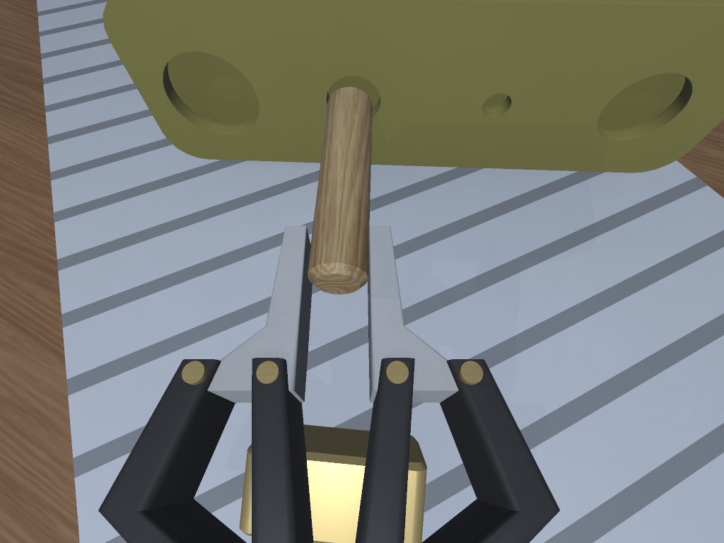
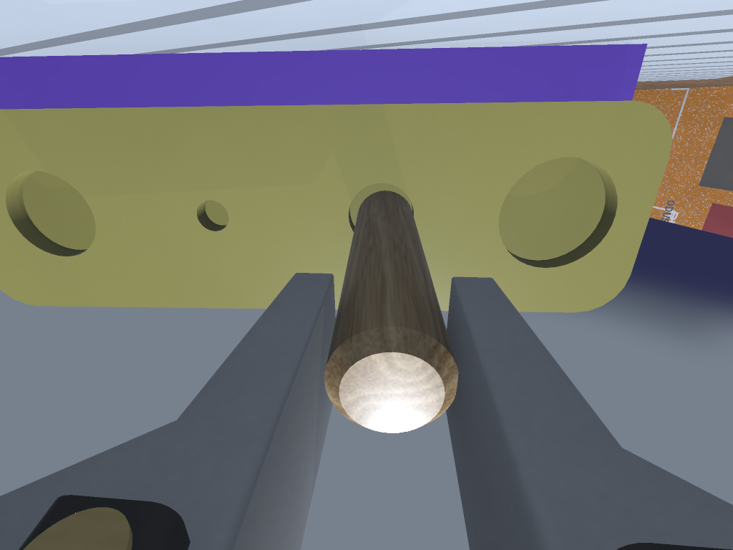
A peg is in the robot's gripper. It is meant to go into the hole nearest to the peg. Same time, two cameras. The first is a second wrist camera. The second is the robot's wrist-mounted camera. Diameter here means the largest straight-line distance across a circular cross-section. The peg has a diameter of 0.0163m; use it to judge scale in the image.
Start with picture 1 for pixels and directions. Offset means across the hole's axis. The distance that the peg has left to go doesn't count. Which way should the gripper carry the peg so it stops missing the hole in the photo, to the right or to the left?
It should carry it to the right.
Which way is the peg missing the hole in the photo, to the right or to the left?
It's missing it to the left.
